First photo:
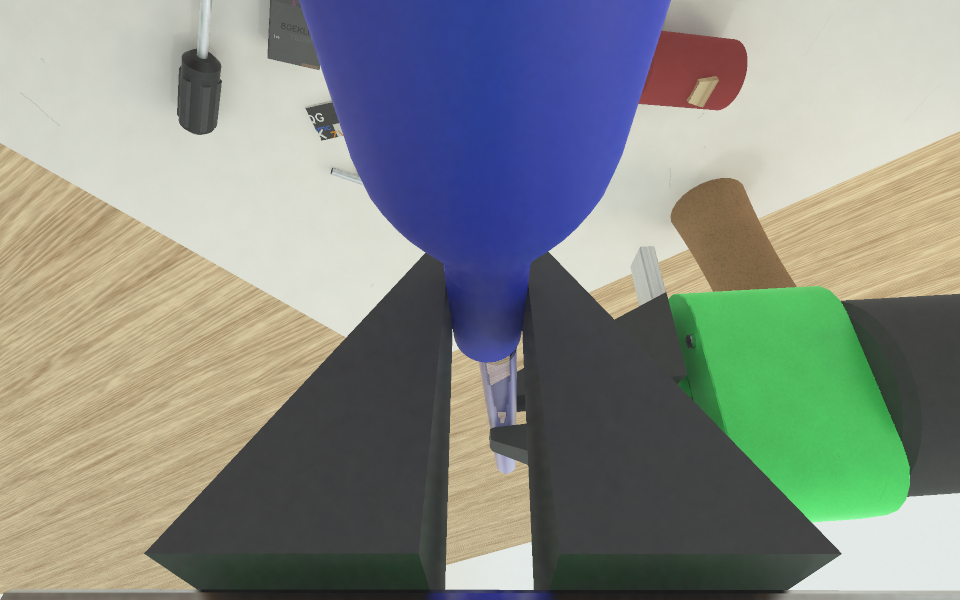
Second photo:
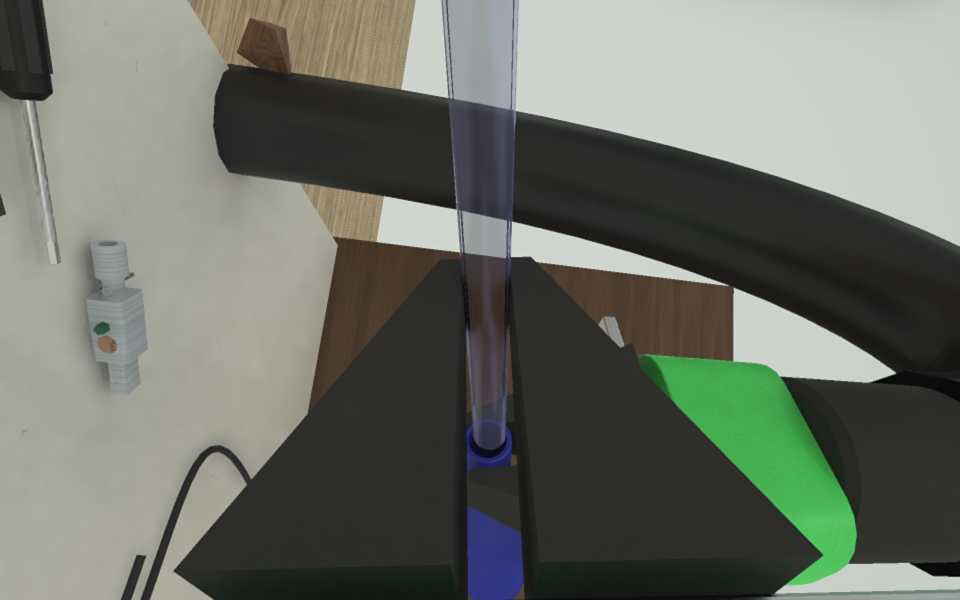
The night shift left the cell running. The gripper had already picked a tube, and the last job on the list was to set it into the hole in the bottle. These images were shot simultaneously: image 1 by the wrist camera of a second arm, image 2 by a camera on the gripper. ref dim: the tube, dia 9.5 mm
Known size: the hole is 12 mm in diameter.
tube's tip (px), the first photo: (496, 346)
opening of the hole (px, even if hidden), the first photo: (487, 331)
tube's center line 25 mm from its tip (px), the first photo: (499, 381)
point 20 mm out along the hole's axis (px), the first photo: (487, 363)
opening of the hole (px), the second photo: (487, 439)
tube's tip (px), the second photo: (489, 434)
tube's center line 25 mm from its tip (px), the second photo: (488, 392)
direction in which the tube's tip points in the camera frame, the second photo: [0.03, 0.63, 0.78]
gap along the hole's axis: 7 mm
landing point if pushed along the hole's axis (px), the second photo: (489, 445)
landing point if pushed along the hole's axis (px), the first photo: (496, 333)

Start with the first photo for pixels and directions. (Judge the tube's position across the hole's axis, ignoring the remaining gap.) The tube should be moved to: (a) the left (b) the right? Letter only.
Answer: a

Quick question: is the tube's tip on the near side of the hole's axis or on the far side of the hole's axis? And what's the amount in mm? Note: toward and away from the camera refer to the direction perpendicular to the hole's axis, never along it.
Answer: 0 mm

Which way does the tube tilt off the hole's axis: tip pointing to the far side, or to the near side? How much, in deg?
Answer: 0.0°

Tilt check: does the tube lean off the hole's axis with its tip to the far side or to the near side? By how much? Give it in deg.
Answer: 0.0°

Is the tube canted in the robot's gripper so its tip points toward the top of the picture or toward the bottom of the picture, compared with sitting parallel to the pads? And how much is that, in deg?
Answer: 0.4° up

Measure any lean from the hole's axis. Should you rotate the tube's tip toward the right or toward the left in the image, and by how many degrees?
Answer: Toward the right, 2.5°

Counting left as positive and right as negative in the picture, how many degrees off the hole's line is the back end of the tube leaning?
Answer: -2.5°

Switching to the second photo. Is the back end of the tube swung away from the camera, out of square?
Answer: No

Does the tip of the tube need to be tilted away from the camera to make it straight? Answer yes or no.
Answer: no
